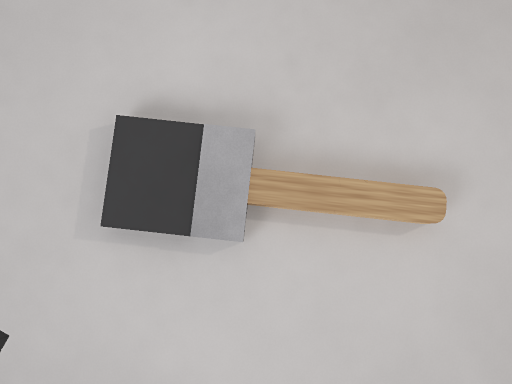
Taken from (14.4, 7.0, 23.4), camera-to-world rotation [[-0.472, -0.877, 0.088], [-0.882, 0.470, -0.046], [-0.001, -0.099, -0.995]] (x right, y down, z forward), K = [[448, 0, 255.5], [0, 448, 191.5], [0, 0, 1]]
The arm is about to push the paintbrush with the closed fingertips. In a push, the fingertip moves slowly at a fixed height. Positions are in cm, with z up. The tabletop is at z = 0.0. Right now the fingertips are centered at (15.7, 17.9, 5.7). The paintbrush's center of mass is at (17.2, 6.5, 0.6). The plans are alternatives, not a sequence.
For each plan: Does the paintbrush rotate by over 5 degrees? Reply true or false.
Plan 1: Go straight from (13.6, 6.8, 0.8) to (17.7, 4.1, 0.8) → true
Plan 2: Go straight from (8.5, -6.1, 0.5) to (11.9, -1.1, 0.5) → false
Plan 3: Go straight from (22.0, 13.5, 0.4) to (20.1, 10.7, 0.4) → false
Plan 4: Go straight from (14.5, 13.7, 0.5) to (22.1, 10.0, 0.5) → true
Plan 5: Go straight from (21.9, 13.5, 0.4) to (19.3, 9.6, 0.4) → false
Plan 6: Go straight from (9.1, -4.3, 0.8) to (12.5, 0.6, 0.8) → false
